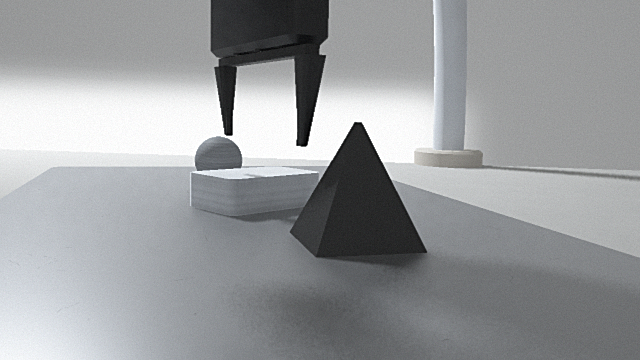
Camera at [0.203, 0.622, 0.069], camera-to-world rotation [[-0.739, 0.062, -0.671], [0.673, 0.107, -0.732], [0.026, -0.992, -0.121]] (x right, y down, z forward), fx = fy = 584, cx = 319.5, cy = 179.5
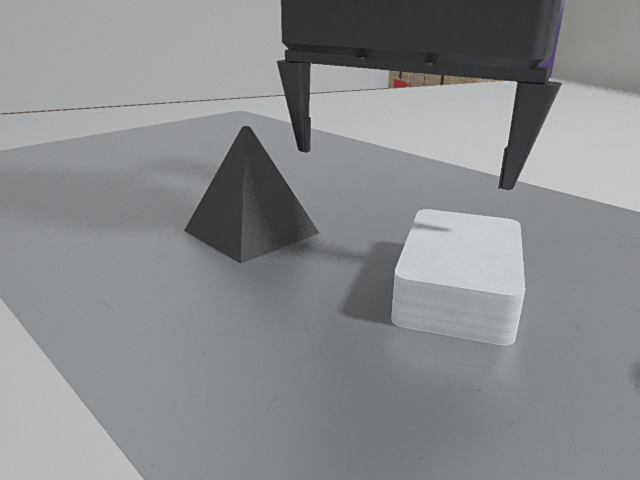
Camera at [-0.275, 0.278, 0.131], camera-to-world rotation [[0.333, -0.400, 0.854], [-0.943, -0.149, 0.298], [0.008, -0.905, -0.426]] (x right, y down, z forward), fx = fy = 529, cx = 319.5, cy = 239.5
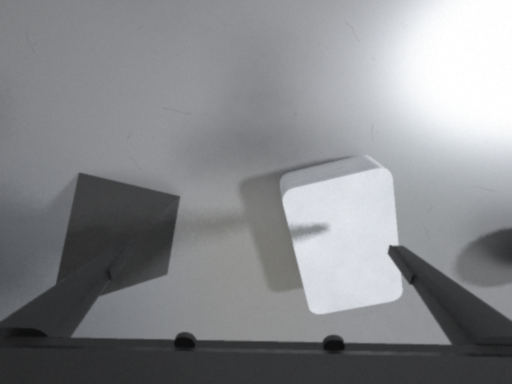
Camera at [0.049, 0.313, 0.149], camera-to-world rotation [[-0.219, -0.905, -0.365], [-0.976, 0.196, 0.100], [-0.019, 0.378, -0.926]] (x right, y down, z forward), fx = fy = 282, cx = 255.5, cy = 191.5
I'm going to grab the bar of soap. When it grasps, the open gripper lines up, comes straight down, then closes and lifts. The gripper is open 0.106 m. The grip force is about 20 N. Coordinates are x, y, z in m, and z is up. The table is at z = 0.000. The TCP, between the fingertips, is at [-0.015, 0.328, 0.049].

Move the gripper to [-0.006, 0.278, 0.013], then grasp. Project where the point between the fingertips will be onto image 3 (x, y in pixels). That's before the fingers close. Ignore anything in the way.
[353, 174]

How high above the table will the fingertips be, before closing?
0.013 m

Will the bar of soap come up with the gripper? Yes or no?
No
